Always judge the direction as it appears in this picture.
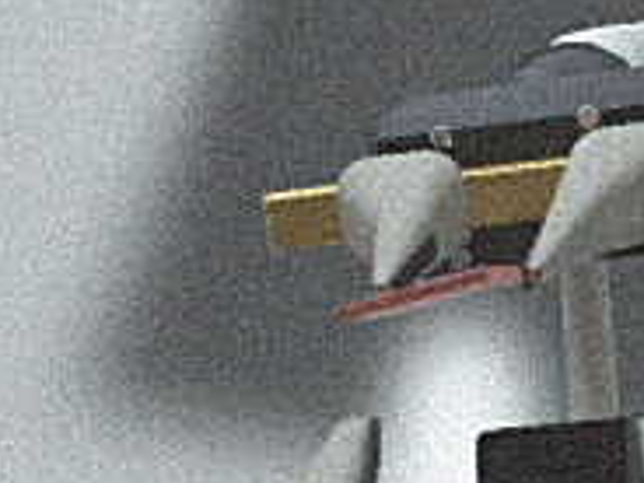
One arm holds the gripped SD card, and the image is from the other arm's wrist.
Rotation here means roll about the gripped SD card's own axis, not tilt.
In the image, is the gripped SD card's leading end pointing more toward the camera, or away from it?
toward

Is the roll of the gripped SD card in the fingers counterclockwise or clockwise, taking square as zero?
counterclockwise
